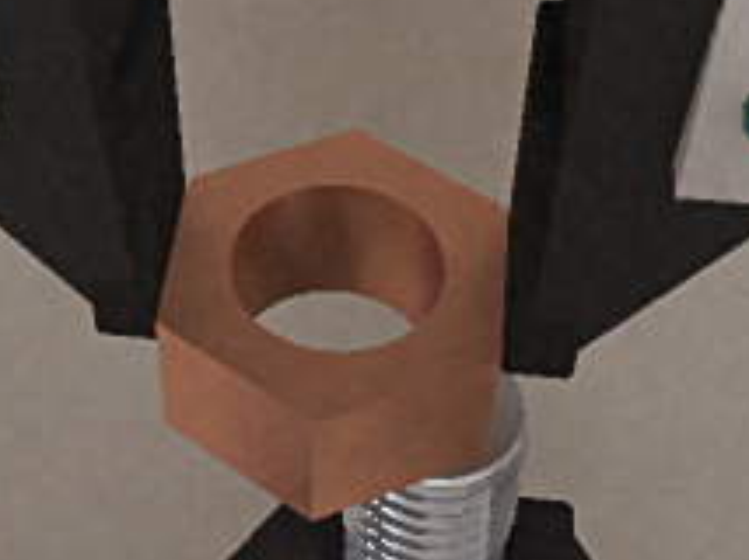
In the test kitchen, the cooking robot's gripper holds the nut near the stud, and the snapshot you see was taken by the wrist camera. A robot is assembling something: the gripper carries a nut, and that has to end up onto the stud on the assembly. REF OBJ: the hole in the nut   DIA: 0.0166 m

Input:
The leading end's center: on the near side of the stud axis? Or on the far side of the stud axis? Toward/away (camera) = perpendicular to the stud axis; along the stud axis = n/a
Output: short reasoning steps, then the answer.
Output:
Leading end at (331, 369), stud at (436, 404)
Gap along the axis ≈ 2.0 mm
Pushed straight on, it lands at (331, 383)
Its miss has a component of 14.5 px to the far side
Scale that way ≈ 9.88 px/mm
Offset = 14.5 / 9.88 = 1.5 mm
Answer: Far side
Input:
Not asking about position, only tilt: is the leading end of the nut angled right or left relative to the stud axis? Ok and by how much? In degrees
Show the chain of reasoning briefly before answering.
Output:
Leading end at (331, 369)
10 mm back along its center line: (335, 293)
If it were straight, that would be at (332, 294)
The difference has a component of 2.5 px right
At about 12.76 px/mm, that's 2.5 / 12.76 = 0.2 mm
Its tail end leans asin(0.2 / 10) = 1° that way, so its leading end points left
Answer: Left, 1 degree
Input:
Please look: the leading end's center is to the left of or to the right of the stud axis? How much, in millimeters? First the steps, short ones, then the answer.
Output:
Leading end at (331, 369), stud at (436, 404)
Gap along the axis ≈ 2.0 mm
Pushed straight on, it lands at (331, 383)
Its miss has a component of 105.5 px left
Scale that way ≈ 12.03 px/mm
Offset = 105.5 / 12.03 = 8.8 mm
Answer: Left, 8.8 mm
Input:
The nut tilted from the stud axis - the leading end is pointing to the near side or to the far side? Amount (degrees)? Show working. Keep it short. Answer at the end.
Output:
If it were straight, the nut would be seen about 36° from end-on
It's seen about 36° from end-on
Its tail end leans 36 - 36 = 0°
Answer: 0 degrees
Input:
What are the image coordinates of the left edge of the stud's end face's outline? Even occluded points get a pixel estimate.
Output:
(349, 398)
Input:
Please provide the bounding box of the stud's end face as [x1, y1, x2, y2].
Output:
[348, 334, 523, 479]
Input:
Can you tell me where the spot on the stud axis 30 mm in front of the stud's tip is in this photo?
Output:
(460, 157)
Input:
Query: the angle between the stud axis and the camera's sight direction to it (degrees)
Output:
35 degrees
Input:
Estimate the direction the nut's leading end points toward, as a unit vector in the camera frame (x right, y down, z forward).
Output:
[0.02, 0.66, 0.75]
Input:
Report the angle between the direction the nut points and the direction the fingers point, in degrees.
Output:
1 degree
